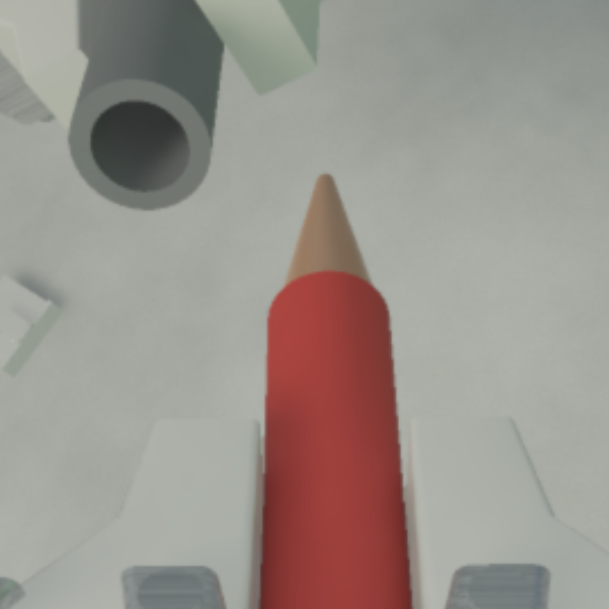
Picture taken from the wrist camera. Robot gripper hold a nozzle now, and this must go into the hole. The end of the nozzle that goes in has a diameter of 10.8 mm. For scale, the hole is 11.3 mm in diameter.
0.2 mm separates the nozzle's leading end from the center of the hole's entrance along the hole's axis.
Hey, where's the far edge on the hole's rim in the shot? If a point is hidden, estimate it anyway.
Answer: (138, 191)
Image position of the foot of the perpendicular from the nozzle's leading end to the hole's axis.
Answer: (139, 148)
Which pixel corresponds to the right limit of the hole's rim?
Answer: (189, 153)
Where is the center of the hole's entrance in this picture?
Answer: (140, 147)
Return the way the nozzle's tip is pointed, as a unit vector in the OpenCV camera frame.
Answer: [-0.01, -0.75, 0.66]
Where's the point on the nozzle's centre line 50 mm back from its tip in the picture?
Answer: (333, 495)
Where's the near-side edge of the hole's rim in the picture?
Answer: (141, 100)
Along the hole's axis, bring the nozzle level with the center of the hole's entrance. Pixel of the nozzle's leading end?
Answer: (325, 181)
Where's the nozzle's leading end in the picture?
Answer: (325, 181)
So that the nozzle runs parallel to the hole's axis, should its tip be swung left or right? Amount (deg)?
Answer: Right, 0.9°
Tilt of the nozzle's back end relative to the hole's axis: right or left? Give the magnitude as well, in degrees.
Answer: Right, 0.9°
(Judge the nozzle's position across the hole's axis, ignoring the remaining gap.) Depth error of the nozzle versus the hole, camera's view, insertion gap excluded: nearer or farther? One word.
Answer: farther
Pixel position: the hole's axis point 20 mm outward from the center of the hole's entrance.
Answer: (120, 246)
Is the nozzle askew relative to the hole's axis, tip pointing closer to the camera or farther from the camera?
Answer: Closer
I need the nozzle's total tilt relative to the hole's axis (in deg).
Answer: 2.2°
